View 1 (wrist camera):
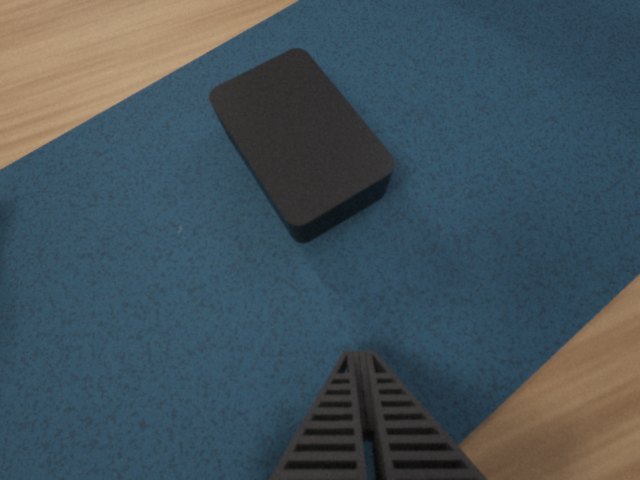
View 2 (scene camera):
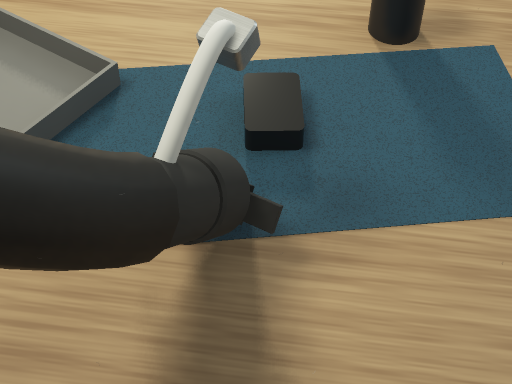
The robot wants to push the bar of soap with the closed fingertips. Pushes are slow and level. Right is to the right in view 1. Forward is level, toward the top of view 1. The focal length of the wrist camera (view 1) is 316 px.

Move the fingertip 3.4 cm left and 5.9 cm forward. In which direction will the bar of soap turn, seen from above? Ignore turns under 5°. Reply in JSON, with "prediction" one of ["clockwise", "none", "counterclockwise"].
{"prediction": "clockwise"}
